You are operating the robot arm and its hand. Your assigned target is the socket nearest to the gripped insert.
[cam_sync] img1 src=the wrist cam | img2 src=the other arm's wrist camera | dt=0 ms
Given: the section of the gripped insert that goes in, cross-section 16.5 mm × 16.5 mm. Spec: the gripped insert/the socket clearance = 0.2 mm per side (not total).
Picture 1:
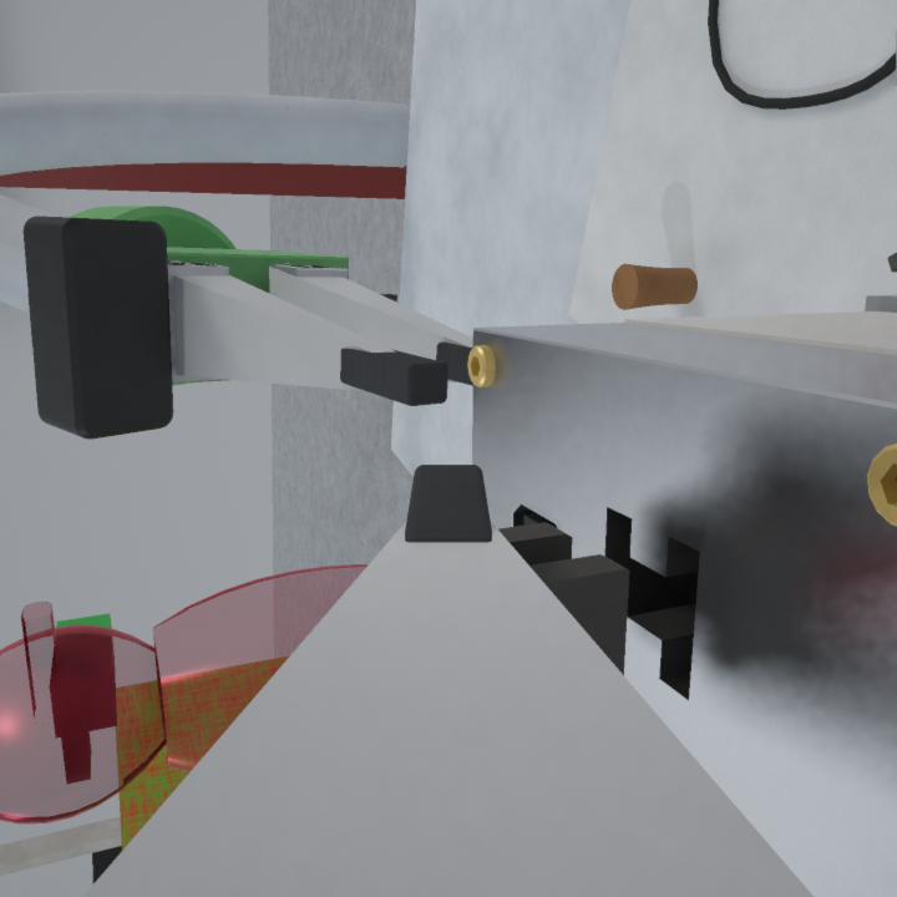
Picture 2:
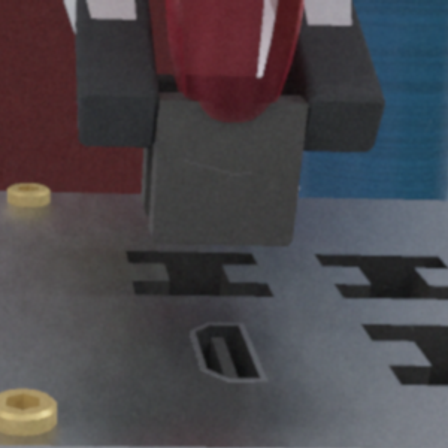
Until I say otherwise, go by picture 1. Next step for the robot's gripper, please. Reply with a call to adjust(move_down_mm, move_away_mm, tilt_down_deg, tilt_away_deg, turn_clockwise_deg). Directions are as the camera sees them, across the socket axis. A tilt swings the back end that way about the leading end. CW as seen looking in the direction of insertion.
adjust(-0.3, -2.2, 0, 0, 0)
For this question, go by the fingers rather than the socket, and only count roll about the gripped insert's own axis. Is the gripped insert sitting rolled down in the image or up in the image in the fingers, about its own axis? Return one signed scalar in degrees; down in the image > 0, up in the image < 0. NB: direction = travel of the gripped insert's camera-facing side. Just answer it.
0
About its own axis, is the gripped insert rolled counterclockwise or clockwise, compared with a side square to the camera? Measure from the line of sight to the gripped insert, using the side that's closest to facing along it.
clockwise
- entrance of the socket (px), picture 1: (645, 597)
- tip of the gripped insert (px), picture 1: (585, 611)
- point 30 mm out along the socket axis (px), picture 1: (396, 644)
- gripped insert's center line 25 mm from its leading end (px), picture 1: (374, 651)
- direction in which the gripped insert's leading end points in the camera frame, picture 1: [0.92, -0.09, 0.38]
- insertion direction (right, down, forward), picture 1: [0.92, -0.09, 0.38]
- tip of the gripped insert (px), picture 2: (212, 225)
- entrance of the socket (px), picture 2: (196, 272)
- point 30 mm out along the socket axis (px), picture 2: (215, 24)
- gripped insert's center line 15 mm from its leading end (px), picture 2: (222, 101)
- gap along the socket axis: 6.8 mm
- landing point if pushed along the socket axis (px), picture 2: (208, 277)
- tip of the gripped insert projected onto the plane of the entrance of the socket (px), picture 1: (635, 602)
